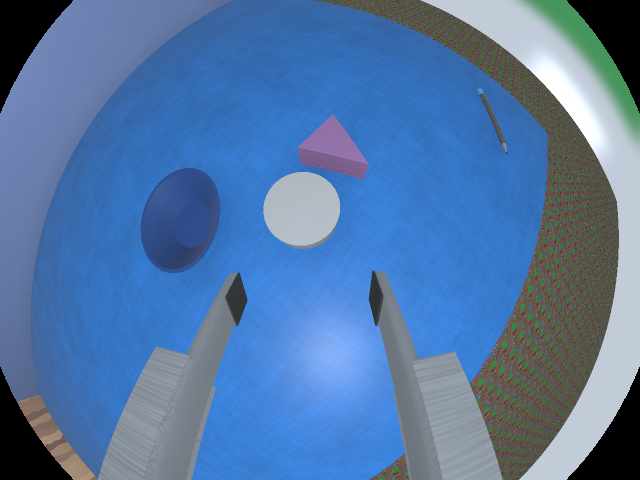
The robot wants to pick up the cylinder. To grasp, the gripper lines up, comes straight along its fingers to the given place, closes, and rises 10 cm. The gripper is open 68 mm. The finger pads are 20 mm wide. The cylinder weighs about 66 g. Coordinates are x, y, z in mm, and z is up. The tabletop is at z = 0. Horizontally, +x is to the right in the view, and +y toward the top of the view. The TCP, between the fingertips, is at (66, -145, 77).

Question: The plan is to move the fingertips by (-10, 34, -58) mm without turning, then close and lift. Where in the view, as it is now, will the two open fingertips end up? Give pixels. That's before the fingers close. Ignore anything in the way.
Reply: (258, 240) and (341, 237)

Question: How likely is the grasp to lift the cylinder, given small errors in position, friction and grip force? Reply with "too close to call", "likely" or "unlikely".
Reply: unlikely
